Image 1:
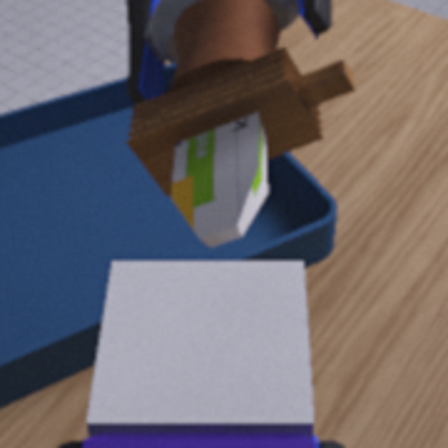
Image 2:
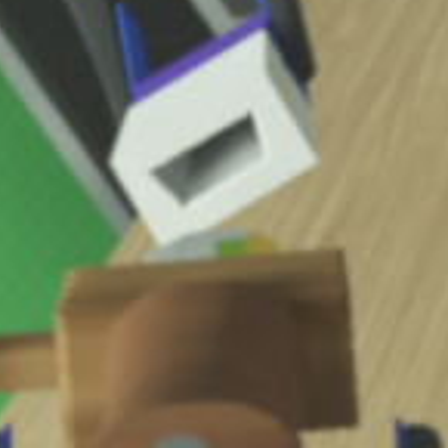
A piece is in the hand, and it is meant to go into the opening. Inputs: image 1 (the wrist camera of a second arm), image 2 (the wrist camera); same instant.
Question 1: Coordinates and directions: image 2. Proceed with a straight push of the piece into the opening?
No. Roll the piece 26° counterclockwise, as seen from its tail end. Shift the piece 2 mm left and 5 mm toward the camera. Then push it straight in.
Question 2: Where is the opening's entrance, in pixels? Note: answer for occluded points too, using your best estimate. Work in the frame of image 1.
(209, 298)
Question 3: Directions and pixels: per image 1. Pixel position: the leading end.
(222, 237)
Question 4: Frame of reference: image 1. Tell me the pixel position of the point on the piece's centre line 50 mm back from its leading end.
(226, 43)
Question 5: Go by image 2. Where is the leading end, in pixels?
(217, 239)
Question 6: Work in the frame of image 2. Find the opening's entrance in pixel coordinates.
(214, 162)
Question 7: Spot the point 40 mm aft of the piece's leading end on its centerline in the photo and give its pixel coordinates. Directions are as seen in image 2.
(203, 422)
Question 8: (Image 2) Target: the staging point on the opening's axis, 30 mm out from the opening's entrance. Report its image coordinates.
(203, 259)
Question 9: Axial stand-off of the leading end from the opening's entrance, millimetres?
15 mm
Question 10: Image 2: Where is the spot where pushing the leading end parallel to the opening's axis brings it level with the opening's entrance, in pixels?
(221, 193)
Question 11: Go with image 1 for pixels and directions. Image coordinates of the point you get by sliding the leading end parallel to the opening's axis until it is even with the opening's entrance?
(219, 319)
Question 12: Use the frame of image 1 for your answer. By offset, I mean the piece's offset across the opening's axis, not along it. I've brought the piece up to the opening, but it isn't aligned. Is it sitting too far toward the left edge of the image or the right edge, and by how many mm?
The right edge, 2 mm
